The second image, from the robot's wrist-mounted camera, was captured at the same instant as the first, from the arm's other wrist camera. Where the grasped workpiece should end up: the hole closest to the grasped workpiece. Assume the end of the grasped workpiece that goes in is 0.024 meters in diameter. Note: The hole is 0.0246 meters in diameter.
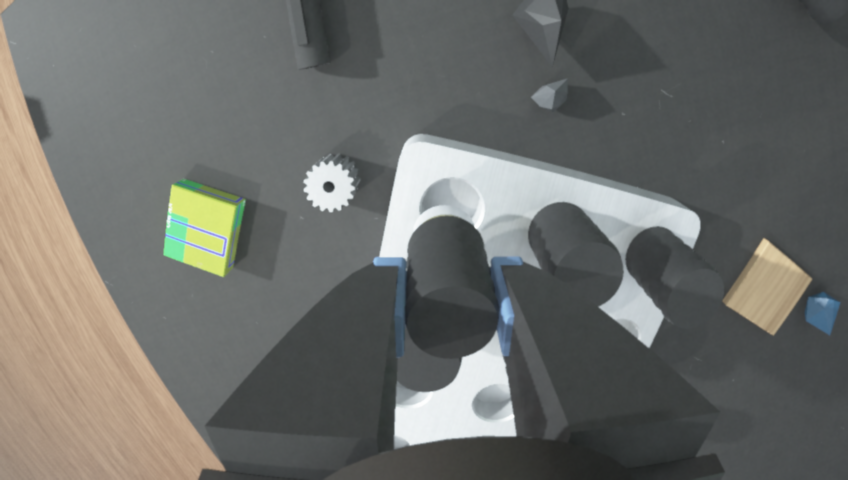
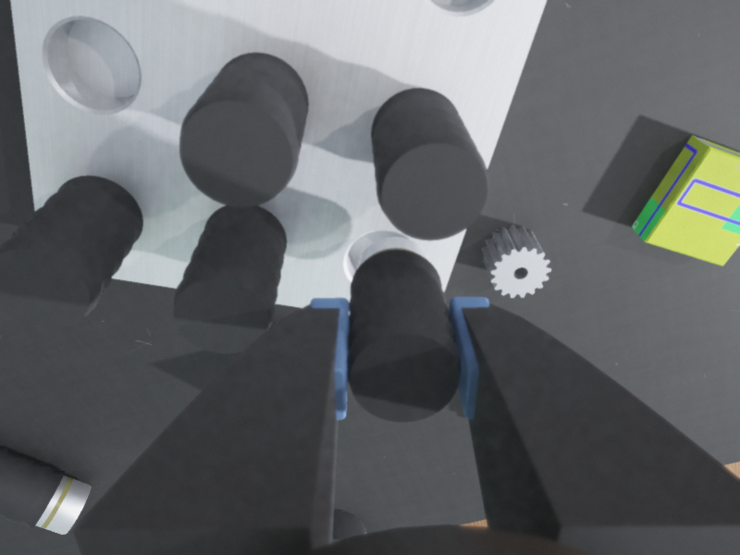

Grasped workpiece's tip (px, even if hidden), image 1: (444, 232)
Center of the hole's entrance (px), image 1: (451, 209)
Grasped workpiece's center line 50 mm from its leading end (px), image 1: (451, 309)
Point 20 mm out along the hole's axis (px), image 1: (453, 225)
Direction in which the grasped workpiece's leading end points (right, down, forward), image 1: [0.00, -0.46, 0.89]
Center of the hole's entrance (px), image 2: (381, 263)
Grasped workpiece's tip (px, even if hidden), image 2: (393, 269)
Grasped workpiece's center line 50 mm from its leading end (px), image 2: (402, 361)
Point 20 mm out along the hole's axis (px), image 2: (384, 296)
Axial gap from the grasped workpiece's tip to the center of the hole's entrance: 13 mm
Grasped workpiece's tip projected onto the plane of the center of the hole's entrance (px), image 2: (391, 249)
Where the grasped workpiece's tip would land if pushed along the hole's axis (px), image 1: (443, 221)
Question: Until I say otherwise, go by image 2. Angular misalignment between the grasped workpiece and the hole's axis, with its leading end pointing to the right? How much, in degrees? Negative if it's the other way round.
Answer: 1
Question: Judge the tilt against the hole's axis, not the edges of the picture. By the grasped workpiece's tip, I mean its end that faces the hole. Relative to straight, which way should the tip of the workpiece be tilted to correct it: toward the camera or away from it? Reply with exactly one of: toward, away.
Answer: toward
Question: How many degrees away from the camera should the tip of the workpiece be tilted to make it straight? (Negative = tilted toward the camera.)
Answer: -6°
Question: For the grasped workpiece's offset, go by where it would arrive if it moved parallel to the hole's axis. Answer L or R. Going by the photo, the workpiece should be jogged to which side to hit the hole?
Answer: L
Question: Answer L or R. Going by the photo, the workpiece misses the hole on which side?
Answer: R
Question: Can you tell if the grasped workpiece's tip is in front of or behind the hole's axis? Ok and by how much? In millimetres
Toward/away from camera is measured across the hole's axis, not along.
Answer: In front, 5 mm
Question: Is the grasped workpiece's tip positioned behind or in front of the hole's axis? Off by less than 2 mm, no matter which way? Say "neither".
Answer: In front
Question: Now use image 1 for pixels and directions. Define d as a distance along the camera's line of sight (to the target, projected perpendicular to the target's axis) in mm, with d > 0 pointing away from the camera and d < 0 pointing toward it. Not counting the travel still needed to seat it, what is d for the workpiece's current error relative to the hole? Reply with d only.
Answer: 5
